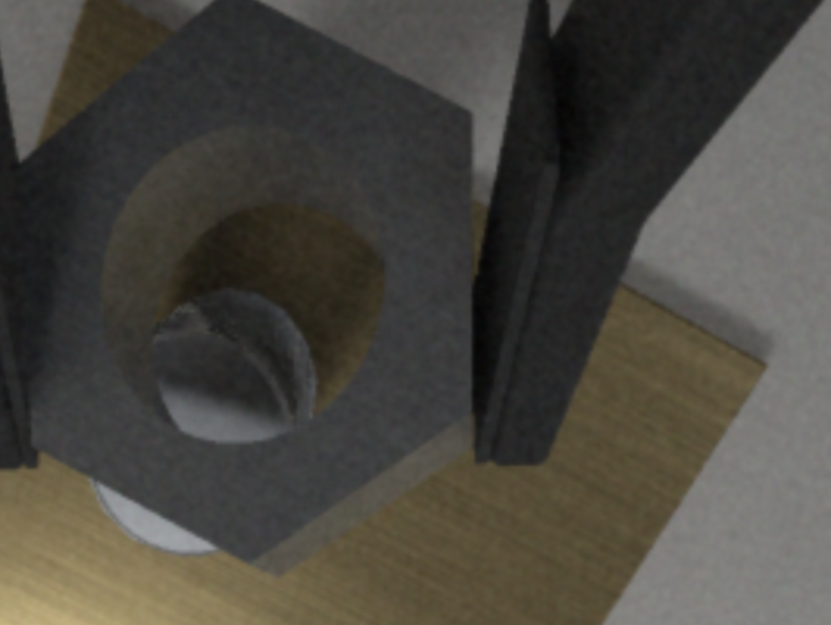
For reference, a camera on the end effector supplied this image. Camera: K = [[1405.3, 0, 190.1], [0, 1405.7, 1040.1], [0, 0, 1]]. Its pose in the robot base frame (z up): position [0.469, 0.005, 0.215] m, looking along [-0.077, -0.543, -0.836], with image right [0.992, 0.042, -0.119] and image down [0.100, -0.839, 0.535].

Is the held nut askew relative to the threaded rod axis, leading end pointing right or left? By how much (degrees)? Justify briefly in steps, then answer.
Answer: Leading end at (273, 341)
20 mm back along its center line: (240, 289)
If it were straight, that would be at (257, 368)
The difference has a component of 18.7 px left
At about 11.64 px/mm, that's 18.7 / 11.64 = 1.6 mm
Its rear end leans asin(1.6 / 20) = 5° that way, so its leading end points right
Final answer: right, 5 degrees

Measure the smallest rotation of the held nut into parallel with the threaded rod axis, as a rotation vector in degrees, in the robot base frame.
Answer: [17, 5, 0]

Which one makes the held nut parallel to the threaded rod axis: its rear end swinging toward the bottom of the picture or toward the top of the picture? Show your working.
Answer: Leading end at (273, 341)
20 mm back along its center line: (240, 289)
If it were straight, that would be at (257, 368)
The difference has a component of 77.6 px toward the top of the picture
At about 13.02 px/mm, that's 77.6 / 13.02 = 6.0 mm
Its rear end leans asin(6.0 / 20) = 17° that way, so its leading end points toward the bottom of the picture
Final answer: down

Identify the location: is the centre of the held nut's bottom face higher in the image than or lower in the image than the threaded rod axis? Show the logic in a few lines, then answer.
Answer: Leading end at (273, 341), threaded rod at (188, 448)
Gap along the axis ≈ 8.6 mm
Pushed straight on, it lands at (279, 331)
Its miss has a component of 119.0 px toward the top of the picture
Scale that way ≈ 10.29 px/mm
Offset = 119.0 / 10.29 = 11.6 mm
Final answer: higher

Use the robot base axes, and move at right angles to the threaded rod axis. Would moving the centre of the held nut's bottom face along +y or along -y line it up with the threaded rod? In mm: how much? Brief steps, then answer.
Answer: Move right ≈ -9.5 mm, along [1.00, 0.04, 0.00]
Move toward the bottom of the picture ≈ 11.6 mm, along [0.04, -1.00, 0.00]
y: -9.5 × 0.04 + 11.6 × -1.0 = -12.0 mm
Final answer: -y, 12.0 mm

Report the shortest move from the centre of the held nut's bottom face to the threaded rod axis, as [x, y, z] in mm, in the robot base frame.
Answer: [-9.0, -12.0, 0.0]

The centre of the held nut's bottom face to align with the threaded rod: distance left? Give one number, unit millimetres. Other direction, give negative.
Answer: 9.5

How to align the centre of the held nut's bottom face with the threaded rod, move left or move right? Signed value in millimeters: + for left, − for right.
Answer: 9.5
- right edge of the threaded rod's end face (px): (288, 451)
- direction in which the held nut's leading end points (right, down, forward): [0.19, -0.25, 0.95]
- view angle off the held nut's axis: 14 degrees
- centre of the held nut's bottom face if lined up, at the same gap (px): (178, 464)
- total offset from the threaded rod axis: 15.0 mm
